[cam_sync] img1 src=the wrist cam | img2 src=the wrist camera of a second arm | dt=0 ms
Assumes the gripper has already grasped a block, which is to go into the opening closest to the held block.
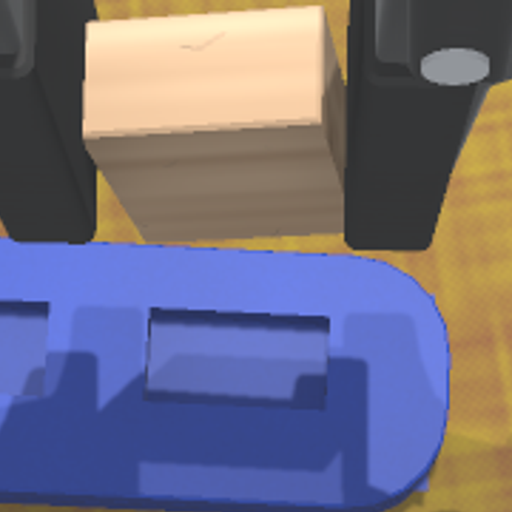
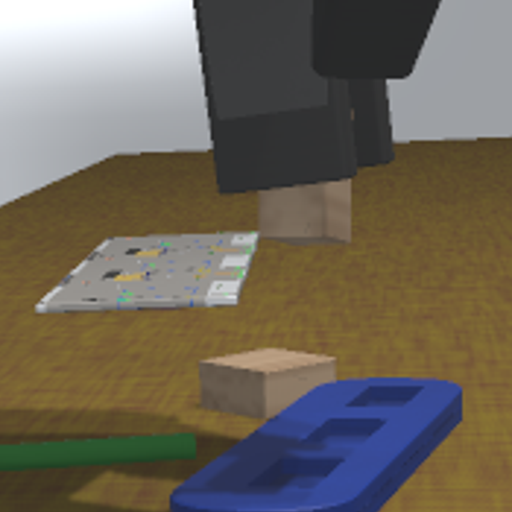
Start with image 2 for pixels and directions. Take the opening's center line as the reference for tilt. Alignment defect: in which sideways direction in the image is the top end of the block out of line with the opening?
Right

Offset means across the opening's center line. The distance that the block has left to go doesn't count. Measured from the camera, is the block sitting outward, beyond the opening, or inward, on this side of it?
Inward

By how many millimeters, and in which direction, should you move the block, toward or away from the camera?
3.2 mm away from the camera

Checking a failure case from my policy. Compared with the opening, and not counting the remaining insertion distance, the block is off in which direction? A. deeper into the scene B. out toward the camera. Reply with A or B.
B

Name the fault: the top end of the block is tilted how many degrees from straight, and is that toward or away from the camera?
10 degrees away from the camera

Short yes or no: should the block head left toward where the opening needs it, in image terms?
Yes

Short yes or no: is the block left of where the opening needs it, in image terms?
No

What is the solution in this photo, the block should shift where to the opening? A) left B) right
A
